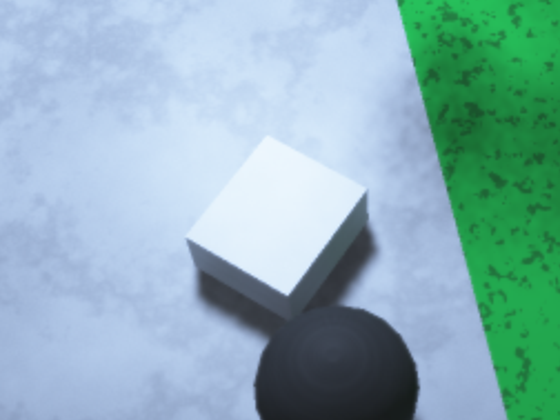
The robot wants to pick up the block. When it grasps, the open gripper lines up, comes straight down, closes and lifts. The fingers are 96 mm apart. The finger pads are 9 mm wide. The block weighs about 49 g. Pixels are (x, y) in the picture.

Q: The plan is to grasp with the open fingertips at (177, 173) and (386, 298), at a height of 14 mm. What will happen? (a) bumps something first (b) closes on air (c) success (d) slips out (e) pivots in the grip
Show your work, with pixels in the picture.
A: Way in: clear.
The fingers overlap it by 10 mm from their tips.
Width at the pads: 44 mm
Once gripped, the pads press on it head-on.
Weight: about 49 g
Center of mass: (279, 228), 3 mm horizontally from the middle of where it's gripped
The pads can hold that.
Answer: c
